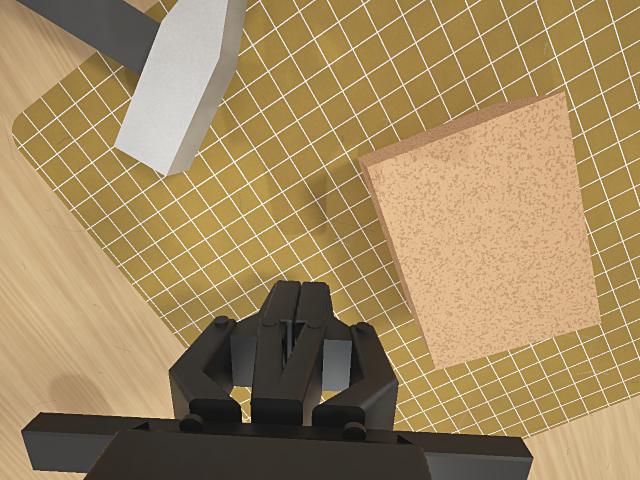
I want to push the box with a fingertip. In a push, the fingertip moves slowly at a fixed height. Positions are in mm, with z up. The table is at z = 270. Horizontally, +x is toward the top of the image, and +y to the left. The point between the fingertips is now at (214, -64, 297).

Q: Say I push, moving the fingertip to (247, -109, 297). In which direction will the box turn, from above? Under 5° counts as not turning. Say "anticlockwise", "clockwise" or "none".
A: clockwise

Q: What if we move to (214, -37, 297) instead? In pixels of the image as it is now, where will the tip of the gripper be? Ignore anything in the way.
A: (238, 303)

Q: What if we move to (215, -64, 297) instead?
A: (301, 302)

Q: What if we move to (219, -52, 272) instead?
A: (281, 270)

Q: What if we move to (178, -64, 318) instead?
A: (298, 413)

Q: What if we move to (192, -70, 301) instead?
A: (315, 355)
